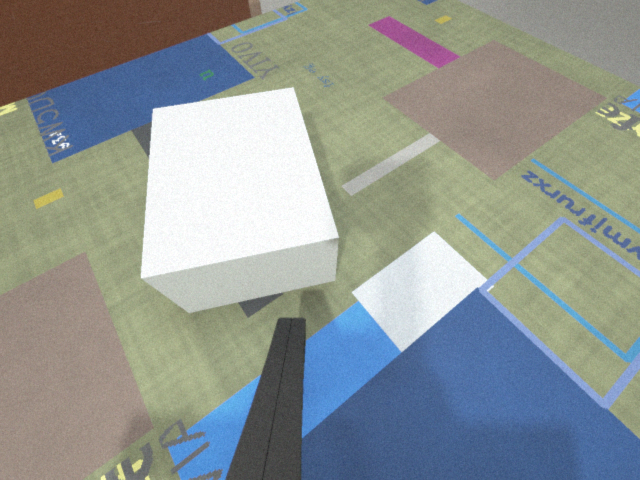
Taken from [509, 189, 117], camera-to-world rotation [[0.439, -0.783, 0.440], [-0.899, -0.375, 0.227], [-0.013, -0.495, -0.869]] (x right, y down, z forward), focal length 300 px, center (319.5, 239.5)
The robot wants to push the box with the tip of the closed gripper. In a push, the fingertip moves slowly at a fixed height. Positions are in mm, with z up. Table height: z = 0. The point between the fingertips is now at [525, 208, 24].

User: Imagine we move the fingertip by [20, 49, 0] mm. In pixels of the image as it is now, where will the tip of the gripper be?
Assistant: [203, 218]

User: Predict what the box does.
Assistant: It slides, and turns clockwise by about 20° (seen from above).

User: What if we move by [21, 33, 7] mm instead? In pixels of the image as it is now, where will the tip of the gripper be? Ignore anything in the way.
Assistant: [235, 221]

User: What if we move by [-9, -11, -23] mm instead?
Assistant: [315, 378]

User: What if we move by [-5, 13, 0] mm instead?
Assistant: [247, 320]
